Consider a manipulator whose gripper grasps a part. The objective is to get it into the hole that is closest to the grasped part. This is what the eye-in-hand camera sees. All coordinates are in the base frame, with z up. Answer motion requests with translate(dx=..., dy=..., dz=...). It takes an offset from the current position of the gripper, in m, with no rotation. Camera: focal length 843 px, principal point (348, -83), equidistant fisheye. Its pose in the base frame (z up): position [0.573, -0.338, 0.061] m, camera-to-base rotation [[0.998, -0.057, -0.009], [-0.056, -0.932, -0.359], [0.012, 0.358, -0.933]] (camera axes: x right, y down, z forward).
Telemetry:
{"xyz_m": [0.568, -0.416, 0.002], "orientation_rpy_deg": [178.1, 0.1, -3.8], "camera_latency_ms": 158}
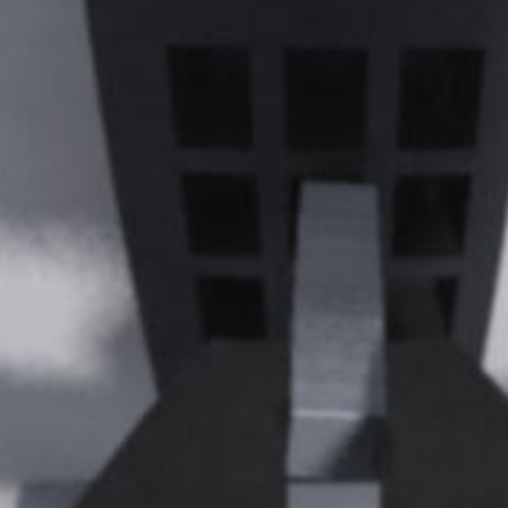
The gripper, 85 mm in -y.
translate(dx=0.000, dy=-0.085, dz=0.000)
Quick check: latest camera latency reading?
158 ms
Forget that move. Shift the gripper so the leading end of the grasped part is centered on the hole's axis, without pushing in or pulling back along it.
translate(dx=-0.001, dy=-0.002, dz=0.000)
